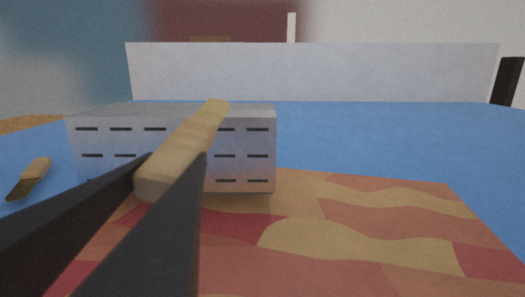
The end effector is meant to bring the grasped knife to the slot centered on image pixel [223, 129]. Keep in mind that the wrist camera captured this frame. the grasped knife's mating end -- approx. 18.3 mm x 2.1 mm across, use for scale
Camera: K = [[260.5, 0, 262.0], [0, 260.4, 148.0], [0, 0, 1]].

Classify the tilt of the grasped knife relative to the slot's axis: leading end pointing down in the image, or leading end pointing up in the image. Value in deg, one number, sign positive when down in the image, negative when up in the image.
-9

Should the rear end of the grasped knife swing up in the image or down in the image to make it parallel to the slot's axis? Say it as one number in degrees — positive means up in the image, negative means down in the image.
9

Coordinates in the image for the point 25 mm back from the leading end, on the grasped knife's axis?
(214, 109)

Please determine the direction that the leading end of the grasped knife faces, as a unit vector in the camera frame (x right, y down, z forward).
[0.07, -0.45, 0.89]

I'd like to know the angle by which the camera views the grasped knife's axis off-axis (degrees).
21

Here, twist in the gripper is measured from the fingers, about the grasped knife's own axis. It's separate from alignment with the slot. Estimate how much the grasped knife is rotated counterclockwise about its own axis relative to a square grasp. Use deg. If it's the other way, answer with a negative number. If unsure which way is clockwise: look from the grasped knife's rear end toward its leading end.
-12

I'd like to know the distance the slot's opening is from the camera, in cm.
23.0 cm

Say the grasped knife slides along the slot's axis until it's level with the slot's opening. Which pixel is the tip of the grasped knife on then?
(222, 99)

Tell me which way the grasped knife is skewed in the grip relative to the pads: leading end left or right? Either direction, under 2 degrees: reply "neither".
right

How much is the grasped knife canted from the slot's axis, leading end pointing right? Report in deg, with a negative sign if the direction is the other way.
4

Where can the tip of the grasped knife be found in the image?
(221, 100)

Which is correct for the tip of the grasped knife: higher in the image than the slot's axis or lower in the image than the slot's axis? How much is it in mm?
26.1 mm higher

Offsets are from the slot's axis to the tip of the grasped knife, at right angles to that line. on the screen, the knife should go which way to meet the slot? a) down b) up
a

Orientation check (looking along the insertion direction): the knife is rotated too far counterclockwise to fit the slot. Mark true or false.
False

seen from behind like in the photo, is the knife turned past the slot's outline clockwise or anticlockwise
clockwise

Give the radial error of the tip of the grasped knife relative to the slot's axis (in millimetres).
26.1
